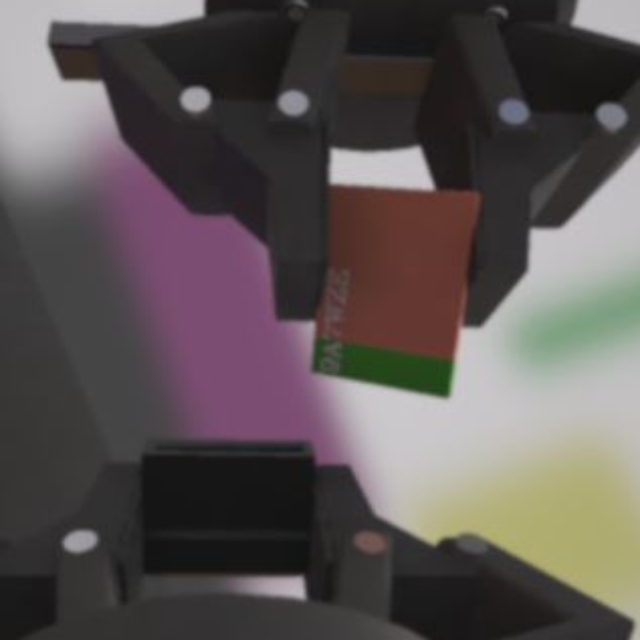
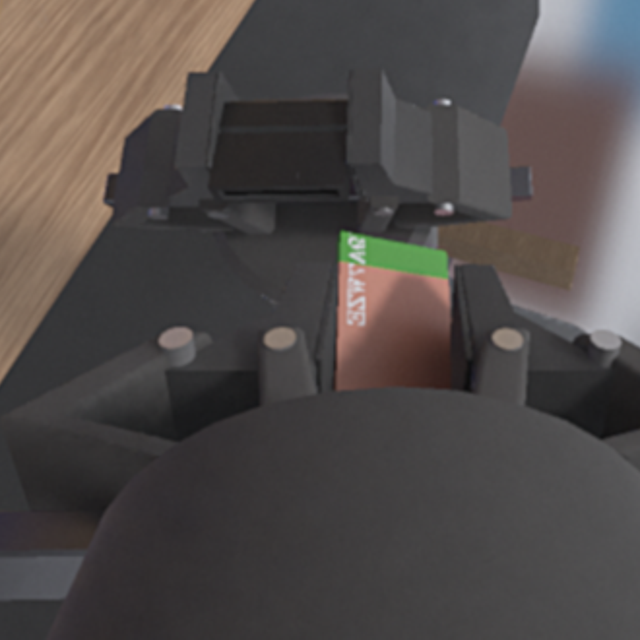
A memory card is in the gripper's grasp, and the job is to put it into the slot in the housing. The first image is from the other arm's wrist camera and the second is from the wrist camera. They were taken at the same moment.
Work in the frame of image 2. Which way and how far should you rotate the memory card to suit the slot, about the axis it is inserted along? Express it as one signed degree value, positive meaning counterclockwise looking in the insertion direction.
+30°

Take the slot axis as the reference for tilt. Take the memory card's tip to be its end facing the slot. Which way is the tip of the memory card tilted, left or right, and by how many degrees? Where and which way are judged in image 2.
Left, 2 degrees

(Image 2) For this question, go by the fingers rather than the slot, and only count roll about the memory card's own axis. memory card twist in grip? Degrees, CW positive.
+26°

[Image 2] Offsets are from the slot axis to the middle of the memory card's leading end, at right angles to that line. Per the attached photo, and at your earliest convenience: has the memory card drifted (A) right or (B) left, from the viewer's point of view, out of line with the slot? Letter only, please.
A

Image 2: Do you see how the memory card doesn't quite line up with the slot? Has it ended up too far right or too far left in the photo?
It's ended up too far right.

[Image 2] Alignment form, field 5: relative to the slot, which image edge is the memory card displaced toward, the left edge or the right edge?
Right edge
